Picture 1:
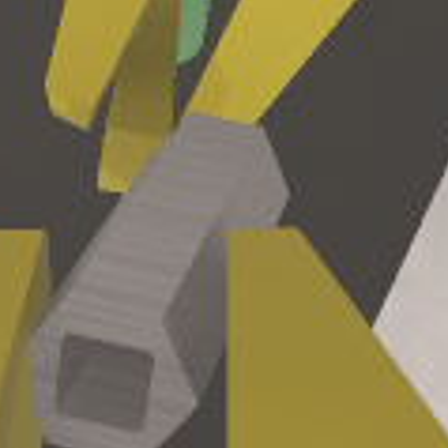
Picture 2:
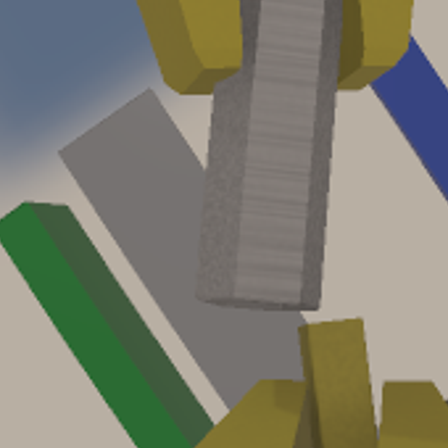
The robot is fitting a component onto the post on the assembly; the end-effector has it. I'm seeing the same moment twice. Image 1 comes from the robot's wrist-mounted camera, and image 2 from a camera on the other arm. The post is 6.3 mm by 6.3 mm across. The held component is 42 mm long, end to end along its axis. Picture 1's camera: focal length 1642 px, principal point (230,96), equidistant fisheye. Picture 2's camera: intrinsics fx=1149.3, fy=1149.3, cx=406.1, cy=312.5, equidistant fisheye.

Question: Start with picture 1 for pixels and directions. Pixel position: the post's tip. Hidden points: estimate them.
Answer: (133,164)

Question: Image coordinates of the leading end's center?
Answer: (217,177)

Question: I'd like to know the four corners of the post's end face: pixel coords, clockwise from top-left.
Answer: (105,128), (171,139), (161,199), (96,189)

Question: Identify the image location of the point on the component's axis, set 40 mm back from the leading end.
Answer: (110,370)

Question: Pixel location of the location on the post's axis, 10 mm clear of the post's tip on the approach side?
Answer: (127,207)

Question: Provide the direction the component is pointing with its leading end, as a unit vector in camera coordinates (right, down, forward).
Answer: [0.19, -0.30, 0.93]

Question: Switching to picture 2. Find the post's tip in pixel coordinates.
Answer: (329,322)

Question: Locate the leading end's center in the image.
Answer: (257,305)

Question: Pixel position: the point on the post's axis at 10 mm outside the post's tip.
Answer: (318,234)

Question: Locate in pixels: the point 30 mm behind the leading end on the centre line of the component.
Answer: (280,43)

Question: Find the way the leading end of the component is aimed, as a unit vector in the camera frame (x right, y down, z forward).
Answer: [-0.06, 0.99, -0.09]

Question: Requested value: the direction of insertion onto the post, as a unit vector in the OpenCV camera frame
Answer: [0.13, 0.99, -0.04]

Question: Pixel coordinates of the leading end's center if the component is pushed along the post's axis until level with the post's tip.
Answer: (260,329)

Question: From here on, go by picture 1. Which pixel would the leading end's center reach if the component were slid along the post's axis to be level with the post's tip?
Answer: (217,166)

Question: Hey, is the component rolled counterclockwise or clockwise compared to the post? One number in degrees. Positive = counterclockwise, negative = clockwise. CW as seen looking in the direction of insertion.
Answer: 1

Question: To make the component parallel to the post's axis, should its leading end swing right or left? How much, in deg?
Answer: Left, 11°

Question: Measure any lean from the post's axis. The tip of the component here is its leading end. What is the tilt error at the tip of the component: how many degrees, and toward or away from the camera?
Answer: 2° away from the camera

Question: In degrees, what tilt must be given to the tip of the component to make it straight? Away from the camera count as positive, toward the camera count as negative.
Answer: -2°
